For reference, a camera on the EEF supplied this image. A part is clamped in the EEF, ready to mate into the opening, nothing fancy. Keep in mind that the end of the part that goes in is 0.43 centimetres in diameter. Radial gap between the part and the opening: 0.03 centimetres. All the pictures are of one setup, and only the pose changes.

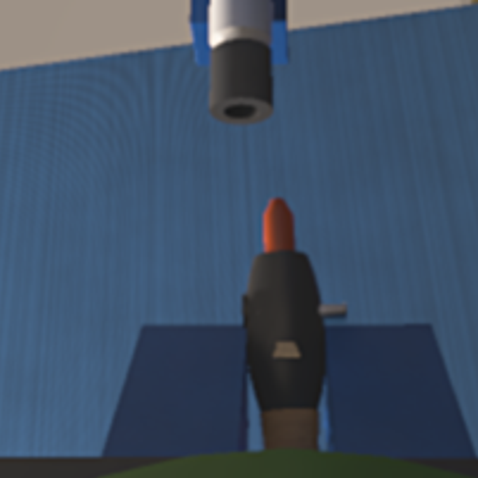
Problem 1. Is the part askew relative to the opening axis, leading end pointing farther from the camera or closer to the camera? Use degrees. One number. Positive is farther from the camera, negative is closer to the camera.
-1
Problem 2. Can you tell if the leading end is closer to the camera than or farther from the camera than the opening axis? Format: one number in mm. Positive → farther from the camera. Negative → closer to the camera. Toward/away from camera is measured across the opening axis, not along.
6.1
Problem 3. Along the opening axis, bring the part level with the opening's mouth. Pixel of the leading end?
(276, 129)

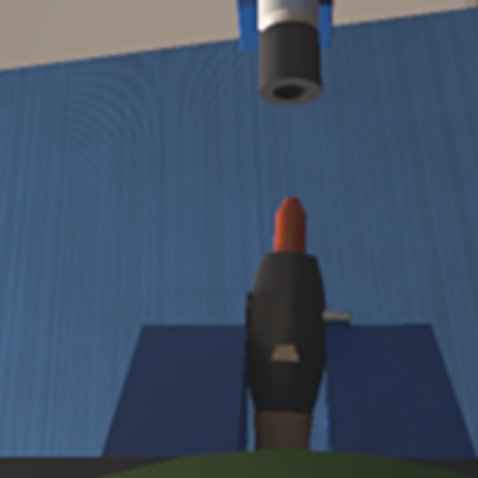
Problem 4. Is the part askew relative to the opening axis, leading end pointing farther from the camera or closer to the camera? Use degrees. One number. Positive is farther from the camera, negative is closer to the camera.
-4
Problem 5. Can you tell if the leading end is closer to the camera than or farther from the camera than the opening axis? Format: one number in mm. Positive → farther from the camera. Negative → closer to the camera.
3.6
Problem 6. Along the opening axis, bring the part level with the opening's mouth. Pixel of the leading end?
(291, 103)

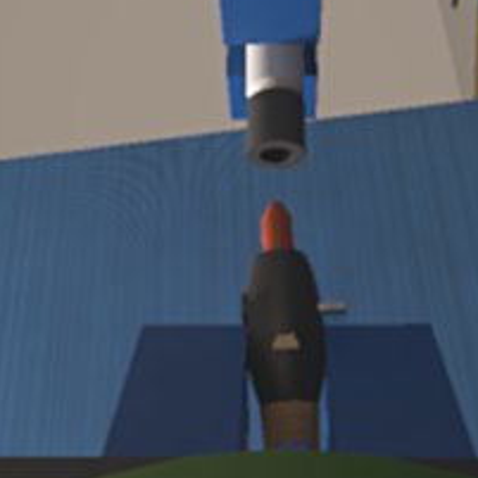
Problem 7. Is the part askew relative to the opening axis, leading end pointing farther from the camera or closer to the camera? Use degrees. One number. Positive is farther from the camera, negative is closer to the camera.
-1
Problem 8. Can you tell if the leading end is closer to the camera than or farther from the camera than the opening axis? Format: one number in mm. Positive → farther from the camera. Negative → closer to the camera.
-1.6
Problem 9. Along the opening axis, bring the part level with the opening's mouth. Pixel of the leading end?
(275, 150)

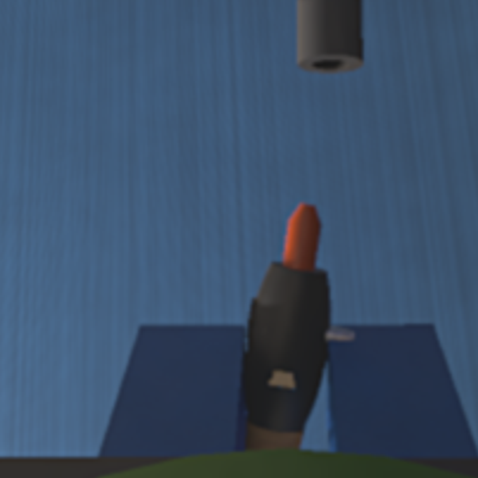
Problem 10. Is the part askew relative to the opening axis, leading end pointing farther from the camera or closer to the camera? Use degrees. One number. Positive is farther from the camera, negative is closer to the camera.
-11
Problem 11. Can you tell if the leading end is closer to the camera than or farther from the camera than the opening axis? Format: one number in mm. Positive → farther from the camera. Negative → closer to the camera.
-0.4
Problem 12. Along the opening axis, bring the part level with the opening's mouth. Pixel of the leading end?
(307, 64)
